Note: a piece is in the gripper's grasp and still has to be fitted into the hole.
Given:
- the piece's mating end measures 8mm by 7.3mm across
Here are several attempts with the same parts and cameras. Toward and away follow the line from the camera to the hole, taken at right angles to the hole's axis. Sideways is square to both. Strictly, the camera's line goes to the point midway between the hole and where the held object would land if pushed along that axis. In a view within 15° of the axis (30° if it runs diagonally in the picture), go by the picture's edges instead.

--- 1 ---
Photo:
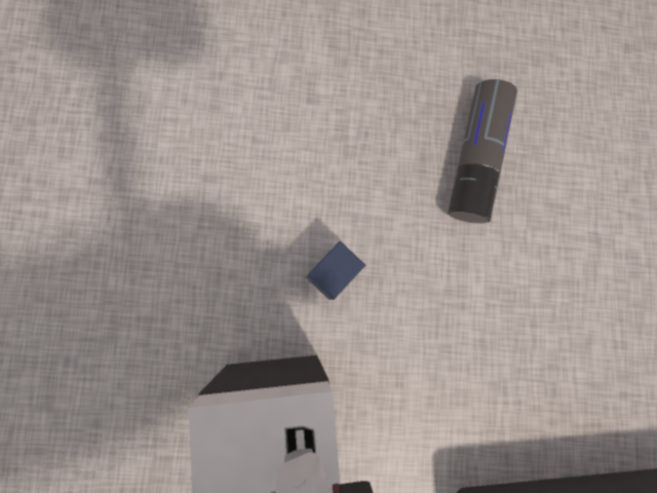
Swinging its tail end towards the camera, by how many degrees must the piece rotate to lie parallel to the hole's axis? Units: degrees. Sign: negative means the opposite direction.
0
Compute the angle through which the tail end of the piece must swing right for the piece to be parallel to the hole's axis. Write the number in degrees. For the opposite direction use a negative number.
0
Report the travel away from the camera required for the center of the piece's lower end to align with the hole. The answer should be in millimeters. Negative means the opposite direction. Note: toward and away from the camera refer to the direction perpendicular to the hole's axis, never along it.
-3
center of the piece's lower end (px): [302, 463]
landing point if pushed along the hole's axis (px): [301, 452]

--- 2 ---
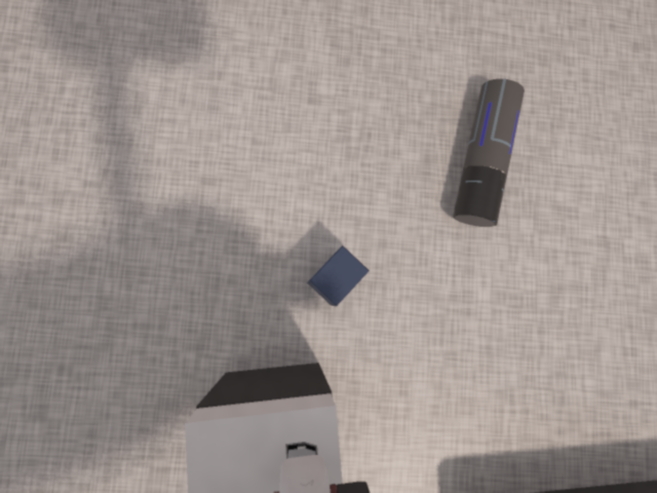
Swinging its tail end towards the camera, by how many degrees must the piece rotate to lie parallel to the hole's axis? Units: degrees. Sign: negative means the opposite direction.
0
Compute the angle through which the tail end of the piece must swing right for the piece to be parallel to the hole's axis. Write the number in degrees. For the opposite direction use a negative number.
0
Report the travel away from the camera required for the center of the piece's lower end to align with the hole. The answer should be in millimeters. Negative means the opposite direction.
0
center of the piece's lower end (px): [302, 463]
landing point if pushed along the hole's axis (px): [302, 459]

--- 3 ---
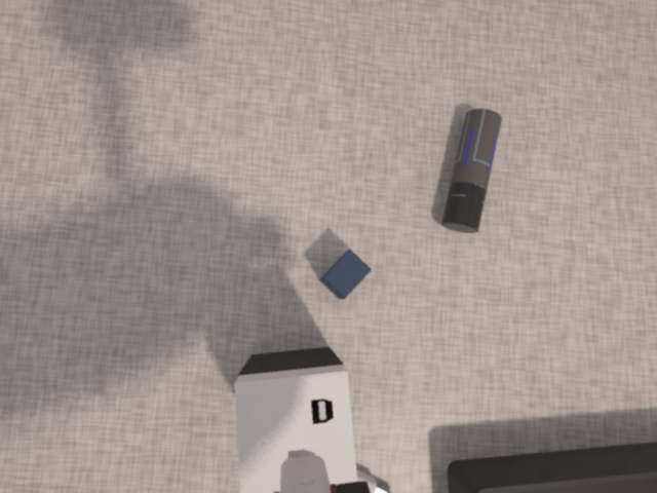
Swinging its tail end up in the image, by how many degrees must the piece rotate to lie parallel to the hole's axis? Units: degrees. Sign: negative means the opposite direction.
-1
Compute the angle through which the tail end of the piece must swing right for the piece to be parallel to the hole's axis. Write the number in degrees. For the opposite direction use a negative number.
0
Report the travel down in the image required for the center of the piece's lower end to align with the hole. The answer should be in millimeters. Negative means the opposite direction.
-4
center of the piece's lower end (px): [302, 464]
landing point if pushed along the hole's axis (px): [299, 421]

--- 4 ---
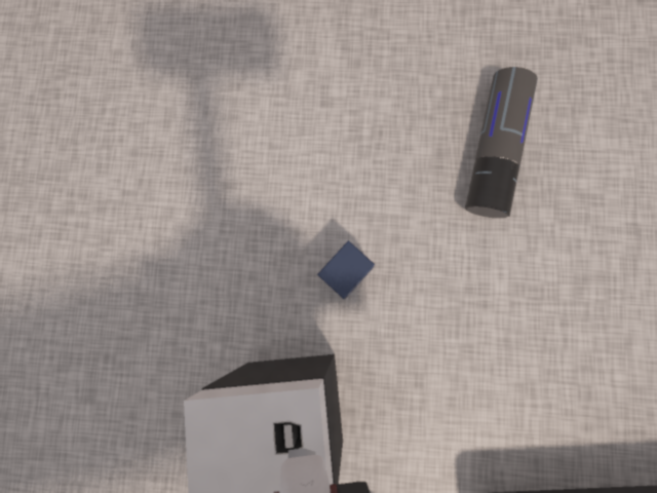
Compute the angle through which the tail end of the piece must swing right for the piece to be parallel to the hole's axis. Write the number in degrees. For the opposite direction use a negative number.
-8
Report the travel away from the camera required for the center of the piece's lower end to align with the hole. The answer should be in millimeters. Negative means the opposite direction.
0
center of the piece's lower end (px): [302, 463]
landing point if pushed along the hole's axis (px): [307, 448]

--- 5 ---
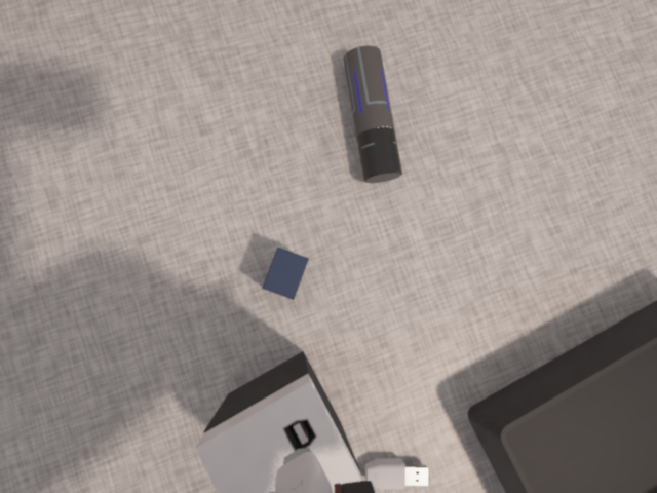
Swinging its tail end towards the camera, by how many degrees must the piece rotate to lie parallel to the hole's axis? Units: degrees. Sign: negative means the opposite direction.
0
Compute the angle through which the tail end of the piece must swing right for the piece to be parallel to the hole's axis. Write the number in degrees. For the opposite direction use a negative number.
0
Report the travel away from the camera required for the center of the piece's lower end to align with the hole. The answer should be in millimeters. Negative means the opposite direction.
0
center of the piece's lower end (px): [302, 463]
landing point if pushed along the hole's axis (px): [300, 434]

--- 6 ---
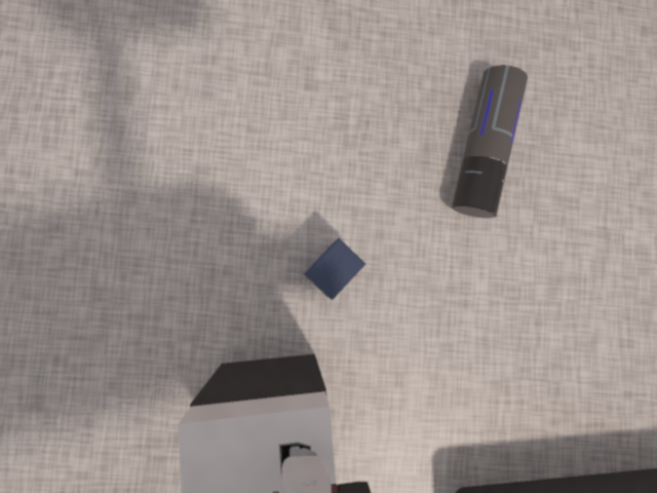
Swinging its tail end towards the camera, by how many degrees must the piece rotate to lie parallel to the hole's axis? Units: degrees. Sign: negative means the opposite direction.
-3
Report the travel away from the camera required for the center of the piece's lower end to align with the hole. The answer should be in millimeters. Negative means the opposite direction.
0
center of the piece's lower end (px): [303, 463]
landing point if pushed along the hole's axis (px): [302, 458]

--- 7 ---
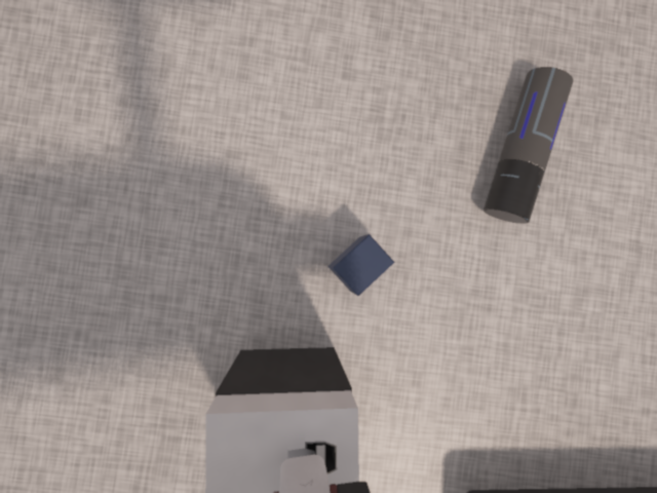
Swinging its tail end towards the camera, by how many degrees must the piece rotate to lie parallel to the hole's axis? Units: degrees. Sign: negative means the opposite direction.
-5
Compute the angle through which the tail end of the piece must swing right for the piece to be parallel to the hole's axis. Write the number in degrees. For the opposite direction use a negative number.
-1
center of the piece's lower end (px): [302, 463]
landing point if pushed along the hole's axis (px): [302, 460]

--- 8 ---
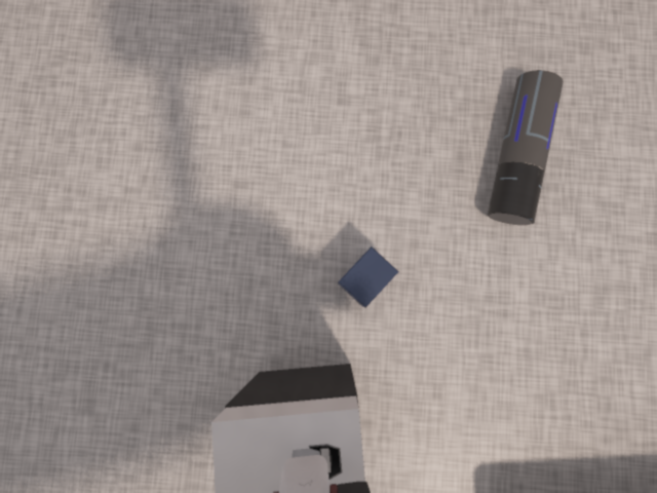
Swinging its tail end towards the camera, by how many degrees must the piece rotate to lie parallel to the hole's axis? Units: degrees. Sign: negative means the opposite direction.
-1
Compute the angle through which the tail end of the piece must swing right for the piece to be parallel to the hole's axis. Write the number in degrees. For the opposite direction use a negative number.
-2
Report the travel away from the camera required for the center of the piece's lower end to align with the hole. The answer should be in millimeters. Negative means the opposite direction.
0
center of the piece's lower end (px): [307, 463]
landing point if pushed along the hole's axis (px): [308, 458]
